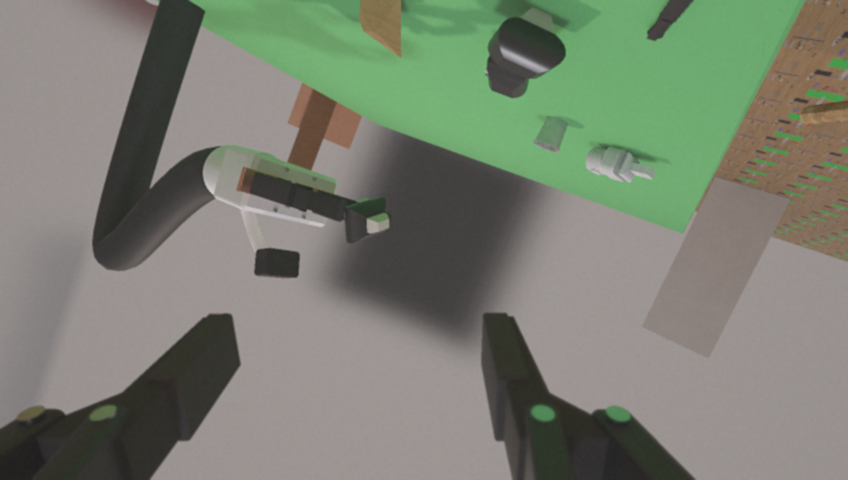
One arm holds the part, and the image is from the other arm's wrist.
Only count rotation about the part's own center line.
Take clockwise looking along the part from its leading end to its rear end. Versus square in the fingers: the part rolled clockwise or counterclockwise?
counterclockwise
